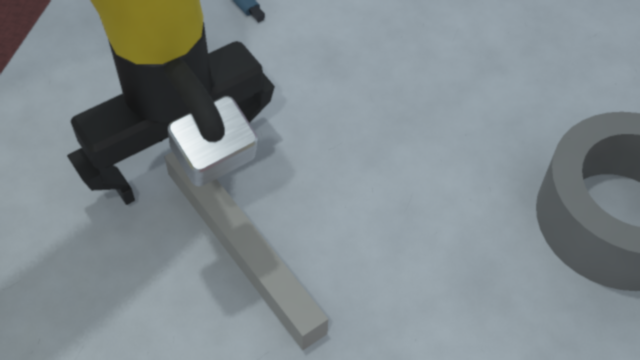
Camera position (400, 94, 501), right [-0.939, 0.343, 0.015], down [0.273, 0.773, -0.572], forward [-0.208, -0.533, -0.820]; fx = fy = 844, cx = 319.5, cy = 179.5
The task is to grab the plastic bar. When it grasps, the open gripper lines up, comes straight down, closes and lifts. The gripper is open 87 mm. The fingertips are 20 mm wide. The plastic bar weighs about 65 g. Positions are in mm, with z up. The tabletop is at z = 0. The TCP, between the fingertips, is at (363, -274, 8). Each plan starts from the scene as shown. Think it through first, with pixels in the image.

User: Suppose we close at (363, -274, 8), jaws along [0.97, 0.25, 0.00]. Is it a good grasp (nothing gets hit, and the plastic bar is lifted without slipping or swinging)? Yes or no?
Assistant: Open fingertips: (128, 189) and (234, 135)
Their height above the table: 8 mm
Way in: clear.
The fingers overlap it by 14 mm from their tips.
Width at the pads: 19 mm
Once gripped, the pads press on it head-on.
Weight: about 65 g
Center of mass: (242, 241), 80 mm horizontally from the middle of where it's gripped
The pads can hold that.
Answer: Yes

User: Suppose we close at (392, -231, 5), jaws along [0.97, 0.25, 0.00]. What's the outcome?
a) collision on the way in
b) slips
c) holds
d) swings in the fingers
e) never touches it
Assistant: Open fingertips: (100, 253) and (212, 193)
Their height above the table: 5 mm
Way in: a finger hits the plastic bar at (224, 188).
Answer: a

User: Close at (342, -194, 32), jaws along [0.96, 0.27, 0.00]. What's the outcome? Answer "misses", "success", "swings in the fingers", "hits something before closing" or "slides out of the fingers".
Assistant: Open fingertips: (183, 258) and (295, 192)
Their height above the table: 32 mm
Way in: clear.
Between the pads: nothing. They close 10 mm short of it.
Answer: misses

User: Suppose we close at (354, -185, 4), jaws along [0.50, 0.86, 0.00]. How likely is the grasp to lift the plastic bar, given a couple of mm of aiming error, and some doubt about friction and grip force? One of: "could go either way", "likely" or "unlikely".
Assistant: Open fingertips: (214, 320) and (245, 208)
Their height above the table: 4 mm
Way in: clear.
The fingers overlap it by 18 mm from their tips.
Width at the pads: 40 mm
Once gripped, the pads press on it head-on.
Weight: about 65 g
Center of mass: (242, 241), 7 mm horizontally from the middle of where it's gripped
The pads can hold that.
Answer: likely

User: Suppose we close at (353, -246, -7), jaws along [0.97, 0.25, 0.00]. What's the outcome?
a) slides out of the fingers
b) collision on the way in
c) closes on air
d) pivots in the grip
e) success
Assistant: Open fingertips: (154, 229) and (259, 173)
Their height above the table: -7 mm
Way in: a finger hits the table at (160, 235).
Answer: b

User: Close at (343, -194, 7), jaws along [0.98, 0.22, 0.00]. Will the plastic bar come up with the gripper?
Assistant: Open fingertips: (184, 274) and (297, 215)
Their height above the table: 7 mm
Way in: clear.
The fingers overlap it by 15 mm from their tips.
Width at the pads: 20 mm
Once gripped, the pads press on it head-on.
Weight: about 65 g
Center of mass: (242, 241), 0 mm horizontally from the middle of where it's gripped
The pads can hold that.
Answer: Yes
